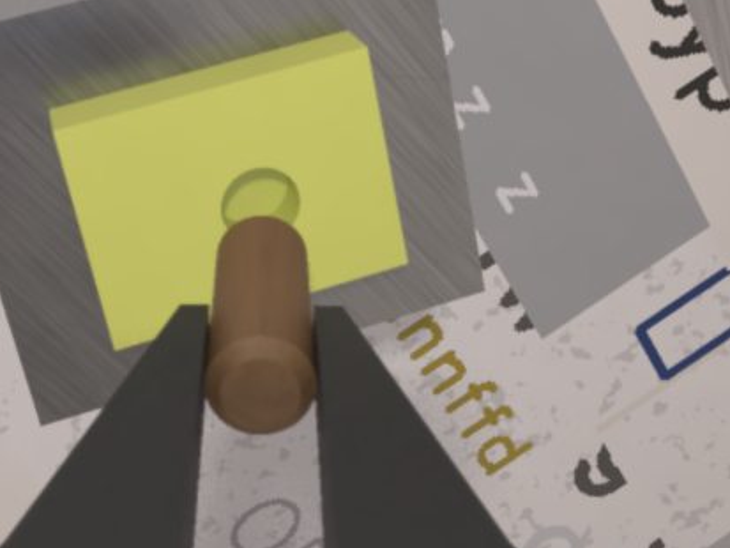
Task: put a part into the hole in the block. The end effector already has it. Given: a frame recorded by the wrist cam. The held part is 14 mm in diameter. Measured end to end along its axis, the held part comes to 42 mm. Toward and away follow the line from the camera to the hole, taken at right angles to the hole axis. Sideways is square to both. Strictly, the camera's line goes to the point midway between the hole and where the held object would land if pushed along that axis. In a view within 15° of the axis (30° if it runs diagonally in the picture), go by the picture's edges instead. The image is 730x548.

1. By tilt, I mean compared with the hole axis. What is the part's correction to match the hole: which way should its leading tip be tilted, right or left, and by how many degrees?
Left, 11.5 degrees
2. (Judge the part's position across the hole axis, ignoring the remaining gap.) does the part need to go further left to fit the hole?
no
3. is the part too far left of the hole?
yes
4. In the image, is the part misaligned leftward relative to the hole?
Yes
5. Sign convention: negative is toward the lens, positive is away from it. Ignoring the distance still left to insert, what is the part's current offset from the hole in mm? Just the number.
-4.6
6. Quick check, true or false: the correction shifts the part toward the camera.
False
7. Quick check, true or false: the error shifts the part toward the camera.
True
